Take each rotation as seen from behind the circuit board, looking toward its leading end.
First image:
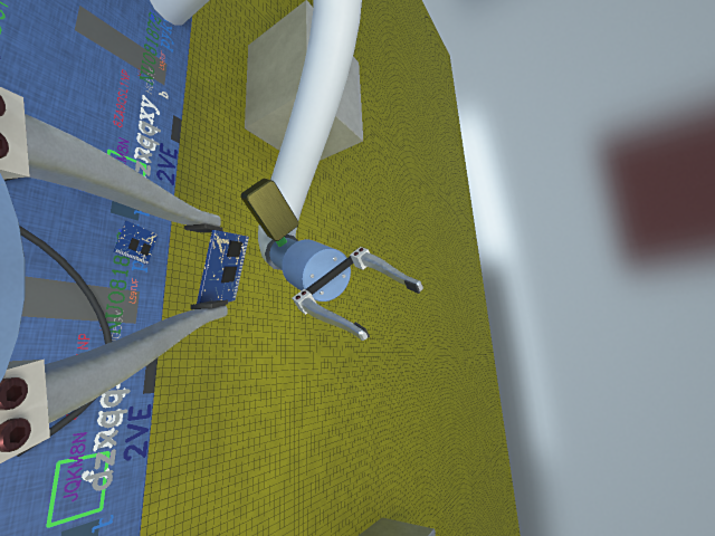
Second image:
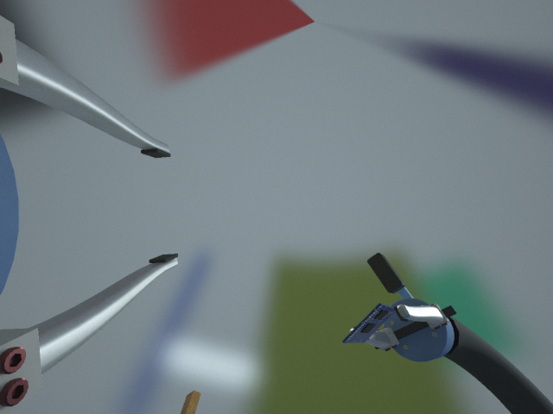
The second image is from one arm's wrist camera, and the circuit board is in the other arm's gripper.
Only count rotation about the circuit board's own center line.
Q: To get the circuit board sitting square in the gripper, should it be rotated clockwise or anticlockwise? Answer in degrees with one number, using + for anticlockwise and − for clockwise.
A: 17
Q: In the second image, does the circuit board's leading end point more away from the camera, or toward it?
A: toward
